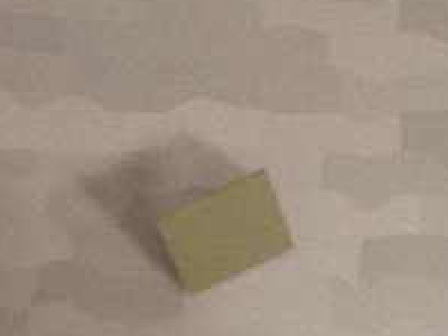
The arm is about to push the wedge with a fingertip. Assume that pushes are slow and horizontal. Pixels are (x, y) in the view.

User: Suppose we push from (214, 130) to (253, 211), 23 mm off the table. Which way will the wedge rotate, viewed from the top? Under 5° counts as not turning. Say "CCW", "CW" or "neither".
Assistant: CW
